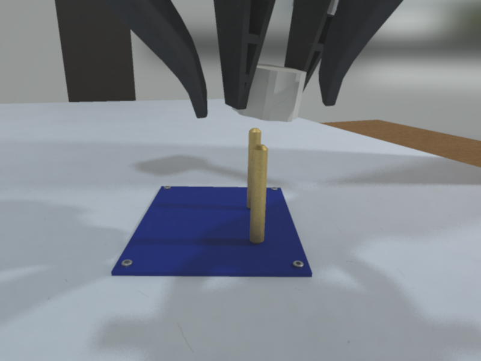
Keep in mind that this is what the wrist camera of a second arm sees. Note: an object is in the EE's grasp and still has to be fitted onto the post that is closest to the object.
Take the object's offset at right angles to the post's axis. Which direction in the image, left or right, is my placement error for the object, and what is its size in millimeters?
Right, 1.3 mm
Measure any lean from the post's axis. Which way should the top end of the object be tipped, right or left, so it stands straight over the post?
It should be tipped left.
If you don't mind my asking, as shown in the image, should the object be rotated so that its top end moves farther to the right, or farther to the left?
Its top end should move 7° farther to the left.
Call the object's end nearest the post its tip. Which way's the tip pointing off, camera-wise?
Away from the camera.
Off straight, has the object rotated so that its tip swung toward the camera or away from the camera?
Away from the camera
